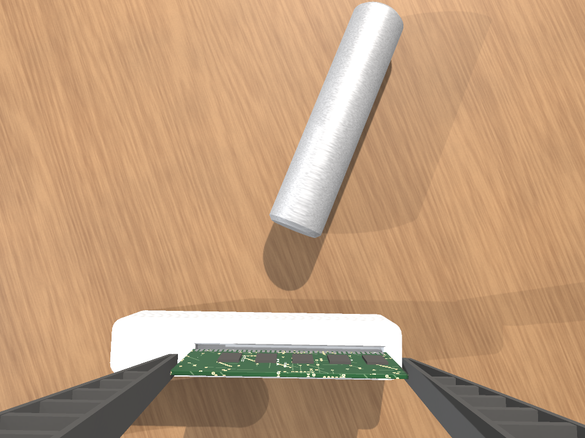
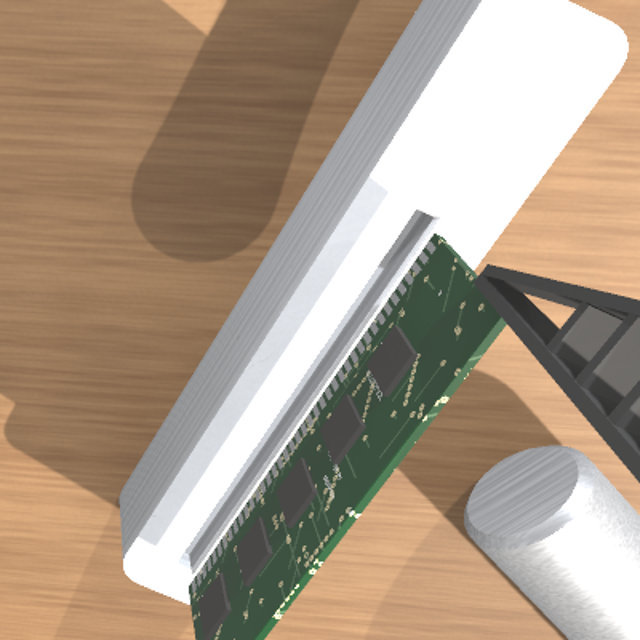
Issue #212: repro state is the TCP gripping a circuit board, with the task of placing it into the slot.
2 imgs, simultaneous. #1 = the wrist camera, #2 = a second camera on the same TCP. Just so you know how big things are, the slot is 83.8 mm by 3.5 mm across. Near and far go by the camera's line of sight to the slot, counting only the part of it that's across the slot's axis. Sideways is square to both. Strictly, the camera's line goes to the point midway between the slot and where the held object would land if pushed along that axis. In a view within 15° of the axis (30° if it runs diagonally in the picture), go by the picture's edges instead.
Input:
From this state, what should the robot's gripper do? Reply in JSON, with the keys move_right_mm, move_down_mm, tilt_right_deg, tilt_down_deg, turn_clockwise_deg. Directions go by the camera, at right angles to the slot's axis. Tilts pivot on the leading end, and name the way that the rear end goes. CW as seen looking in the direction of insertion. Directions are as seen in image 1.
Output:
{"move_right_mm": -0.1, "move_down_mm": 0.6, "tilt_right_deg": 0, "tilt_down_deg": 0, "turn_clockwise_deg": 0}
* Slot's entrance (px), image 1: (289, 350)
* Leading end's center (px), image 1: (289, 352)
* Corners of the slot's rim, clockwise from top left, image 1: (195, 344), (383, 347), (383, 355), (194, 352)
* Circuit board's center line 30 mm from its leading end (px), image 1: (289, 372)
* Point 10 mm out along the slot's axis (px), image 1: (289, 355)
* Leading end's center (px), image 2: (302, 429)
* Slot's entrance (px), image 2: (293, 409)
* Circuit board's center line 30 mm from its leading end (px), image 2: (337, 522)
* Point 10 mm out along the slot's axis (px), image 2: (302, 435)
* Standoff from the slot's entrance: 7.0 mm
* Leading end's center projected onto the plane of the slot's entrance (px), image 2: (295, 410)
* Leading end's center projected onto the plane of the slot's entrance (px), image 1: (289, 348)
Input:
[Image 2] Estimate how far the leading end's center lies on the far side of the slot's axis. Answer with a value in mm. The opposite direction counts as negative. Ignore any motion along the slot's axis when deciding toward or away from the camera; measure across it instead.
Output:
0.5
